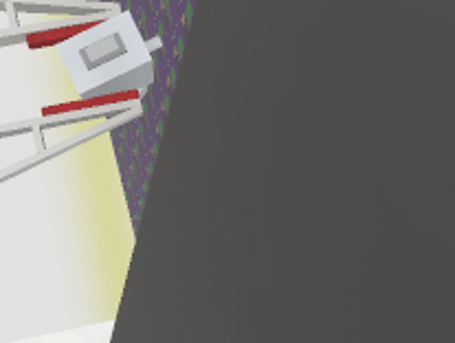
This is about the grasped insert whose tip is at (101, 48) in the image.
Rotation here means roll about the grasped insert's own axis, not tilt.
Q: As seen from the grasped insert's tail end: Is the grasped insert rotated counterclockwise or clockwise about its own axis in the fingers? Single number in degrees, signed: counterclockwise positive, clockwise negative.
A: -14

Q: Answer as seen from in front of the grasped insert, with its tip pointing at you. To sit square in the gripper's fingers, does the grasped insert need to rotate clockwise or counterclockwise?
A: clockwise

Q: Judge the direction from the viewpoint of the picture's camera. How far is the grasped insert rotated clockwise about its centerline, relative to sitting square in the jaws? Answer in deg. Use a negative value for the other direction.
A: -14

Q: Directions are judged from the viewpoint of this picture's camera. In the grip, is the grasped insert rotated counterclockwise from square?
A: yes
